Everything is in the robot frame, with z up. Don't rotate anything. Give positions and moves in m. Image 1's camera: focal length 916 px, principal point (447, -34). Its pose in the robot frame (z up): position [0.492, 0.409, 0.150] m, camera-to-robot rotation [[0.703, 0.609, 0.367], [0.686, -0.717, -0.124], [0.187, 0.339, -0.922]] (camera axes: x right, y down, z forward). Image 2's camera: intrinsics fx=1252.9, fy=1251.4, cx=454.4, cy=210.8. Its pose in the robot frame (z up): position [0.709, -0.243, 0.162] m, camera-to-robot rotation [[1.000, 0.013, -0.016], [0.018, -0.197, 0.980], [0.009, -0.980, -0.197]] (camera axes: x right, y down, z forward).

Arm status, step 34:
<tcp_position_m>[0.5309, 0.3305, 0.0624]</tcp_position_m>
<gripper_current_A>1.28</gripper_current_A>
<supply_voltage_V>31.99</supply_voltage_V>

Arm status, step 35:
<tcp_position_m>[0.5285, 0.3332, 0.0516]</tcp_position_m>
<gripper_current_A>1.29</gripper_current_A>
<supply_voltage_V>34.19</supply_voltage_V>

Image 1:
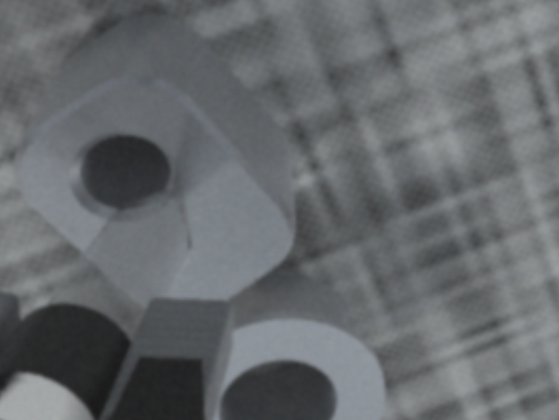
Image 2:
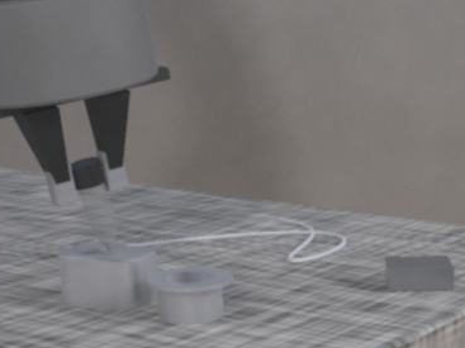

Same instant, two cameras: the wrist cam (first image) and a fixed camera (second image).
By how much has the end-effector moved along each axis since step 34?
[-0.0024, 0.0027, -0.0108]
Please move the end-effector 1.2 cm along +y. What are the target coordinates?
[0.5285, 0.3452, 0.0516]
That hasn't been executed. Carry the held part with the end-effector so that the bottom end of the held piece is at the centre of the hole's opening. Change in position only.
[-0.0078, -0.0023, -0.0006]
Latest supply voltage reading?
34.19 V
